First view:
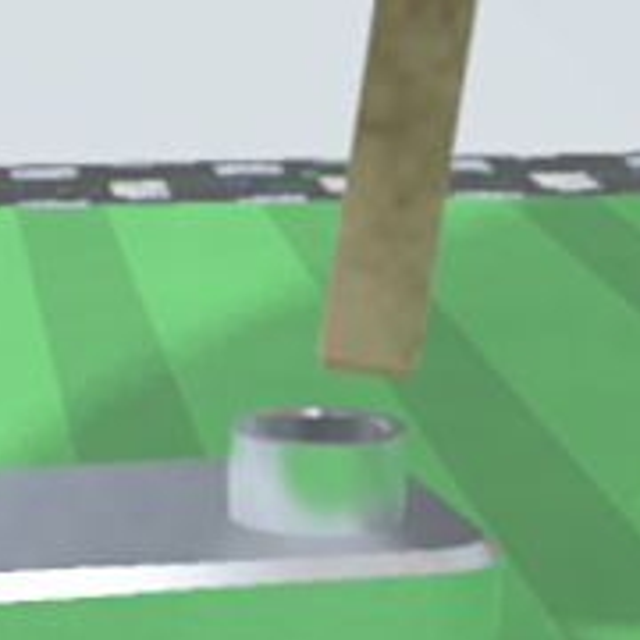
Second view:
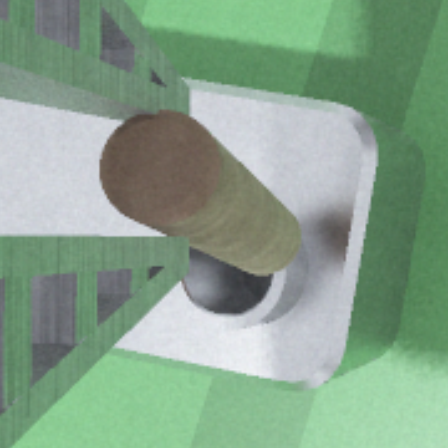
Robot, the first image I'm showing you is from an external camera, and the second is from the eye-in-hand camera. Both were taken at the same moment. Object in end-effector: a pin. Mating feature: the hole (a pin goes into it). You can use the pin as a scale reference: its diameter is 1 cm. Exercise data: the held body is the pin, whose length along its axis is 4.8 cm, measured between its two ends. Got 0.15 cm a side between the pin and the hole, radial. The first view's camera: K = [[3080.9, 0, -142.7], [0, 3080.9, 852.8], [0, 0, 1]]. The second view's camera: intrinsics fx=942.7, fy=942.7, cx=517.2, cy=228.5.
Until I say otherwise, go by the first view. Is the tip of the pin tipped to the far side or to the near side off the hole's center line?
Near side
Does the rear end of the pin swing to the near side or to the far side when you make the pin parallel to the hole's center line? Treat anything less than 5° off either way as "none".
Near side
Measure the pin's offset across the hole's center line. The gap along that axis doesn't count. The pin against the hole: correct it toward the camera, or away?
toward the camera
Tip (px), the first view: (365, 375)
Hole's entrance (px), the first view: (319, 426)
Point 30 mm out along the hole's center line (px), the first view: (329, 113)
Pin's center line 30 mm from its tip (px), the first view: (415, 66)
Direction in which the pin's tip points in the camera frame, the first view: [-0.13, 0.97, 0.18]
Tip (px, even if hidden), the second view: (264, 238)
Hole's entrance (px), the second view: (226, 268)
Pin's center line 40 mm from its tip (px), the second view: (182, 182)
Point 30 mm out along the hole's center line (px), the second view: (104, 277)
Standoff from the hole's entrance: 3.6 mm
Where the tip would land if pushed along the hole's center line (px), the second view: (275, 238)
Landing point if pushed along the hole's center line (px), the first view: (364, 410)
